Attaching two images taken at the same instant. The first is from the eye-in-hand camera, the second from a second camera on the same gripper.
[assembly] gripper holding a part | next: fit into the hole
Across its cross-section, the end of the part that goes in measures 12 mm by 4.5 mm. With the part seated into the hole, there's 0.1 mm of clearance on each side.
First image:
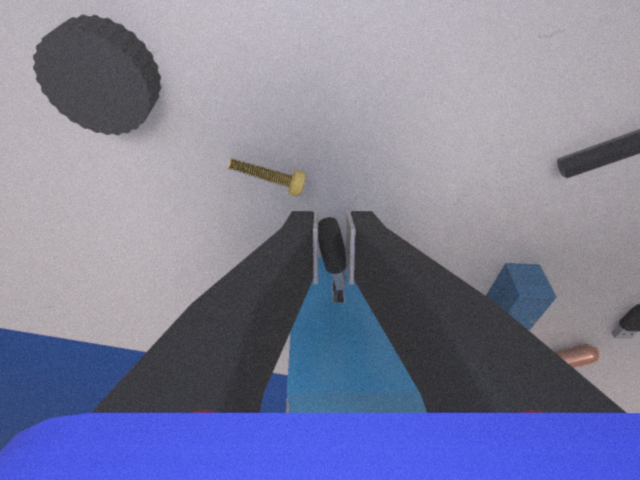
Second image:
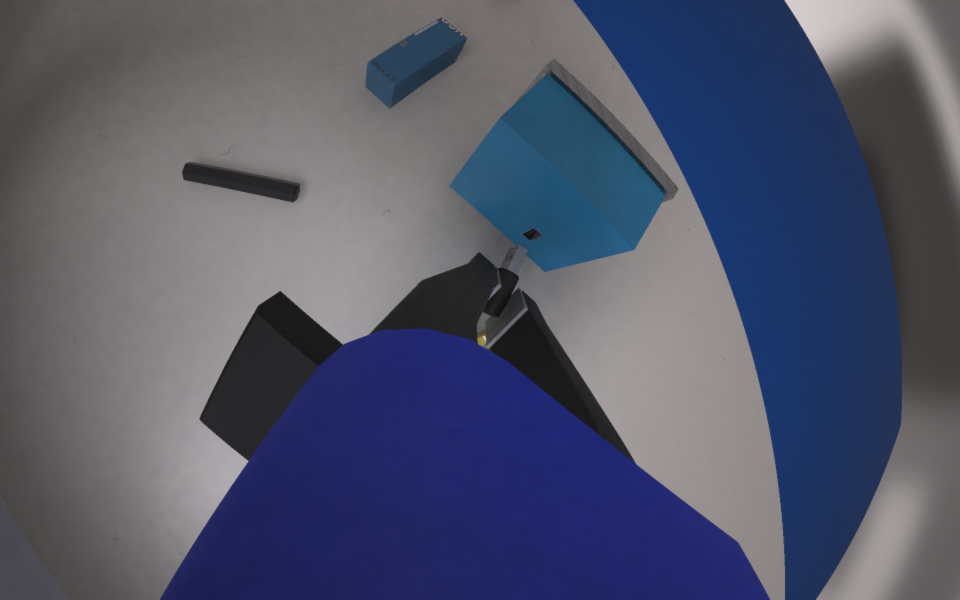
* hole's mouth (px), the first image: [338, 291]
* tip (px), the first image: [341, 280]
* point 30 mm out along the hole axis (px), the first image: [340, 247]
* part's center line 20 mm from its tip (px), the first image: [332, 247]
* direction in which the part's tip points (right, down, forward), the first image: [0.21, 0.74, 0.64]
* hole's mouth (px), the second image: [532, 234]
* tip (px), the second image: [519, 248]
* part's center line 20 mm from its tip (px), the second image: [498, 289]
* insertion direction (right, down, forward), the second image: [0.60, -0.77, 0.23]
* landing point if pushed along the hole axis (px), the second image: [531, 233]
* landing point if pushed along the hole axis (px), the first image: [340, 292]

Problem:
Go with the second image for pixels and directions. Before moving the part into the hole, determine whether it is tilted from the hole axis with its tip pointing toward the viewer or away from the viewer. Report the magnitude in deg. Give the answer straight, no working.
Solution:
6.8° toward

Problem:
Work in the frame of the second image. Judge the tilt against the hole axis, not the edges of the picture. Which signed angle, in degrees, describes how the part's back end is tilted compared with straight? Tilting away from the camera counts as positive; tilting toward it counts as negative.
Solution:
+6.8°

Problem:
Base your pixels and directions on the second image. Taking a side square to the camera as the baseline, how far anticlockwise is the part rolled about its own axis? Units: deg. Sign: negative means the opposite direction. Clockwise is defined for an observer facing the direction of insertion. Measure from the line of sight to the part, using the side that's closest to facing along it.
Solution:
-16.1

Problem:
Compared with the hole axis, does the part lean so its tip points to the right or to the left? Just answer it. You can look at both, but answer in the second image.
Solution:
left

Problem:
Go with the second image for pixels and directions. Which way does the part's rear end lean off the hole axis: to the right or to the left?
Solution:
right

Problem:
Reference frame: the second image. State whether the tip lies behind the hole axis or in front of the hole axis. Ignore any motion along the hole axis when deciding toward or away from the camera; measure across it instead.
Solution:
in front

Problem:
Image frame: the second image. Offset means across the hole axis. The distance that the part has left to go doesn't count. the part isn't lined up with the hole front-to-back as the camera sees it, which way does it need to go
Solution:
back, away from the camera
